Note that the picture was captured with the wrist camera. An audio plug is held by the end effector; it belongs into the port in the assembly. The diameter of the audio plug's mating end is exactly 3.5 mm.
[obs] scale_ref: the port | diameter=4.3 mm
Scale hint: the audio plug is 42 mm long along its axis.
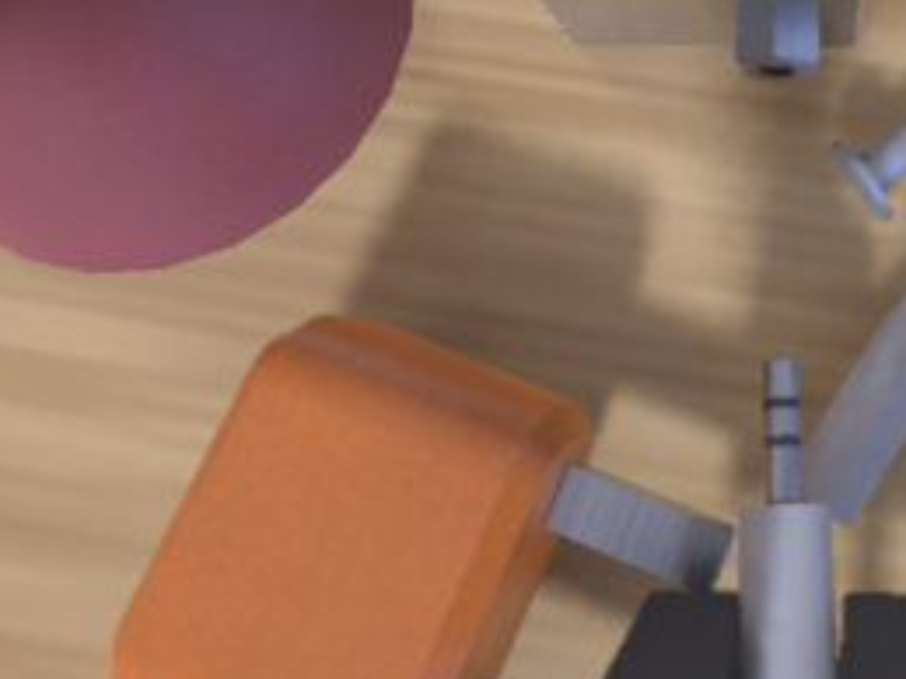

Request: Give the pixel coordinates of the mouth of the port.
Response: x=777, y=71
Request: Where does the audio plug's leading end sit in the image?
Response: x=779, y=357
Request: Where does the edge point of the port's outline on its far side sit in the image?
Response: x=777, y=76
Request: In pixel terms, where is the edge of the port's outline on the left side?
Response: x=757, y=70
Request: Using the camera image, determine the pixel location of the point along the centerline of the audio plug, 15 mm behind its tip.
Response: x=784, y=519
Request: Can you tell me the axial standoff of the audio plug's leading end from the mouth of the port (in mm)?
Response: 30.9 mm
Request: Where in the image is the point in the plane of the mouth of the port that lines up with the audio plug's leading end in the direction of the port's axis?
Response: x=785, y=62
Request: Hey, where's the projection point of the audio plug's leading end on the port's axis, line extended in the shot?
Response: x=770, y=357
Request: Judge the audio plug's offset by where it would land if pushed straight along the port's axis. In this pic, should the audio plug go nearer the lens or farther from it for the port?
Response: Farther
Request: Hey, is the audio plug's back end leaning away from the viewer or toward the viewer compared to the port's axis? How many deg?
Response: toward, 11.5°
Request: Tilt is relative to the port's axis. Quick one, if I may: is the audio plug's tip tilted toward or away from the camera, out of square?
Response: Away
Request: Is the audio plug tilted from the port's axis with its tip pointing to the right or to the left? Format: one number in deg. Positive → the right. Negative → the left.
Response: -2.8
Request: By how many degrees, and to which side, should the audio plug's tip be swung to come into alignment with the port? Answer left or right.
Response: 2.8 degrees, right
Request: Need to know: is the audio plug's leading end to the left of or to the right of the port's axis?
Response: right
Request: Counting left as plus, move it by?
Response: 0.9 mm
